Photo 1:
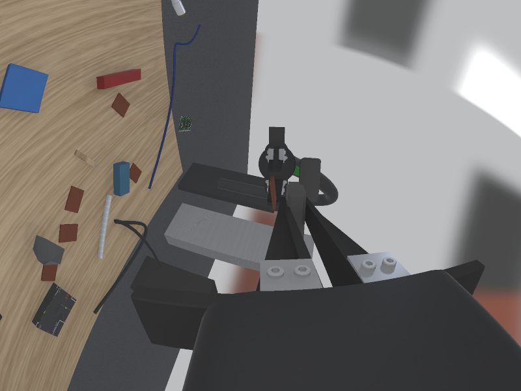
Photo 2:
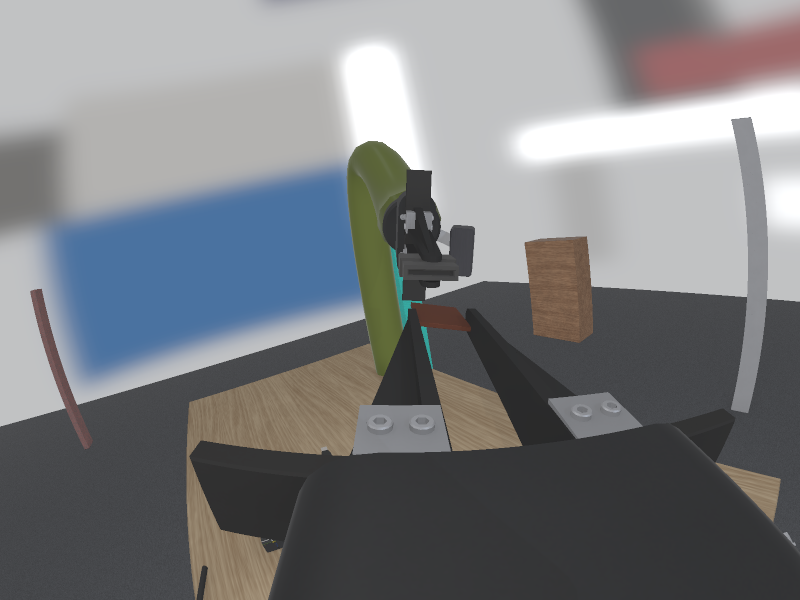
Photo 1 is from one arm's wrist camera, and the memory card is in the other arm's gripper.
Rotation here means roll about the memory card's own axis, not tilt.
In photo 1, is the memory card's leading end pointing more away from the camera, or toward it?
toward
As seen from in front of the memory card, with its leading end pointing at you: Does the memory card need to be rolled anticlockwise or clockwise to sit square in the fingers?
clockwise
